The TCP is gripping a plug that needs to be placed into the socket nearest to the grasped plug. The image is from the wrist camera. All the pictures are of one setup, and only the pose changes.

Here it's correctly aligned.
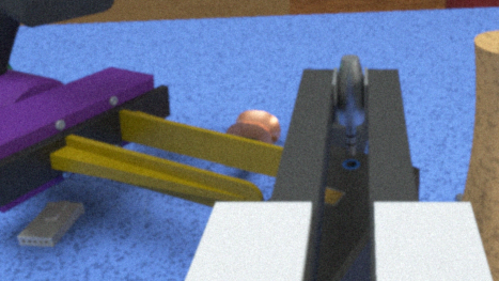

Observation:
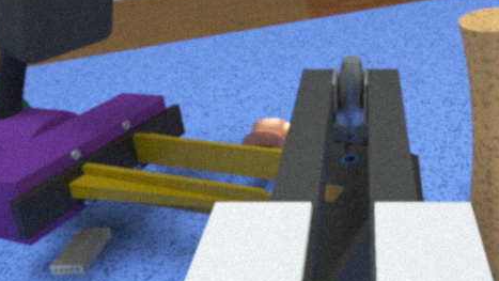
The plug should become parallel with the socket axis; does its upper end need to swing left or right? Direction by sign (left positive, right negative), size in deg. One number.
+10
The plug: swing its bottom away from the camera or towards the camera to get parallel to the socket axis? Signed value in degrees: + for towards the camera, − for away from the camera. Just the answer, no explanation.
+3
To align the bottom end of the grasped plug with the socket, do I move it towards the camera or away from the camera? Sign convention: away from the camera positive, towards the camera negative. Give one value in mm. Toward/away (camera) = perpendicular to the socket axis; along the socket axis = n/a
+1.0
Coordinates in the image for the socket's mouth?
[349, 158]
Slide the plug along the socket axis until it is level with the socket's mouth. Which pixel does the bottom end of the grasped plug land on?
[349, 160]

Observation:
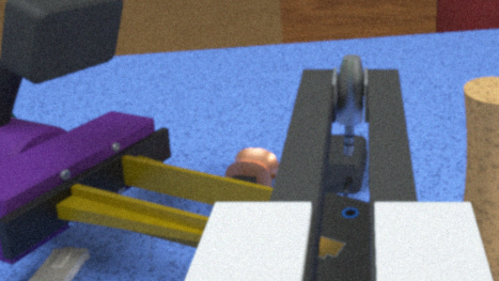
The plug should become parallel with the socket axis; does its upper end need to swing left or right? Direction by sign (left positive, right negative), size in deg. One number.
+4
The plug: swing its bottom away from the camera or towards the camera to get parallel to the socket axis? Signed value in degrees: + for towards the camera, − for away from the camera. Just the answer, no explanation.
+1
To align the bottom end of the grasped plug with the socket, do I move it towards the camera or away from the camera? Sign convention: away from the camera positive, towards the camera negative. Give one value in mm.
+3.9
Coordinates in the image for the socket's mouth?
[350, 212]
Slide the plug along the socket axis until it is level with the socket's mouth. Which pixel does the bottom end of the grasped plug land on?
[350, 219]

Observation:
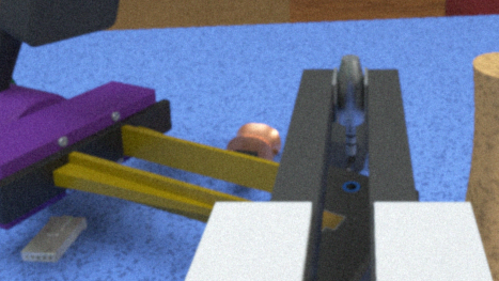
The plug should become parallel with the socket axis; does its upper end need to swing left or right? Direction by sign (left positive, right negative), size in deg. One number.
0
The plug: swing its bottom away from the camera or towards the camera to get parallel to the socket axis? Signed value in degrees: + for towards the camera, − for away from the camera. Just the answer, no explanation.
0
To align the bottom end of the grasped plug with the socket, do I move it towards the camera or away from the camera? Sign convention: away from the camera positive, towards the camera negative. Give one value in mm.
-0.2
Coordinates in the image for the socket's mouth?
[351, 186]
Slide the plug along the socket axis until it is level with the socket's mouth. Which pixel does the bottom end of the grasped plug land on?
[351, 186]

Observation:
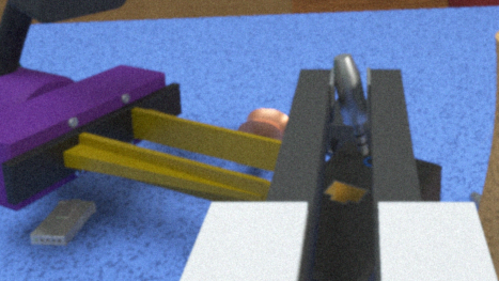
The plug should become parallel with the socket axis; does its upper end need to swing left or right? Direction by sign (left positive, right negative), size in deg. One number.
-12
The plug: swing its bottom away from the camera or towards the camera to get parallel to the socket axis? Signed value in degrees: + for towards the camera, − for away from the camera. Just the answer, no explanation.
-4
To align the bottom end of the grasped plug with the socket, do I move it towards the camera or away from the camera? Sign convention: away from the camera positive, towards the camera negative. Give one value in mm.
0.0
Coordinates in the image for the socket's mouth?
[372, 161]
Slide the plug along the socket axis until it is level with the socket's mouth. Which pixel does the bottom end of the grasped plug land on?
[364, 161]
